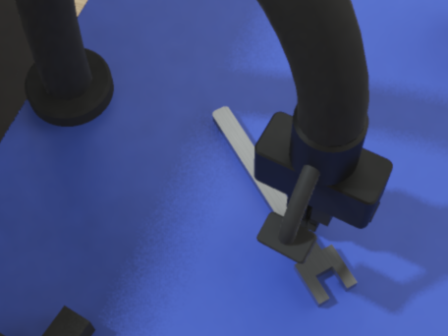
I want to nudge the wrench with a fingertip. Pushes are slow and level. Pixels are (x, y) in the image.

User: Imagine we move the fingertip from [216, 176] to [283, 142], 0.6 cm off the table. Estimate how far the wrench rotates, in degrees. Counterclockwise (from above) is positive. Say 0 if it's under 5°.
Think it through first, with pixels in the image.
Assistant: In the image, it goes mostly right.
The center of mass is at [280, 206].
The push's line passes above the center of mass.
Pushing right, above the center of mass, turns it clockwise.
Answer: -28
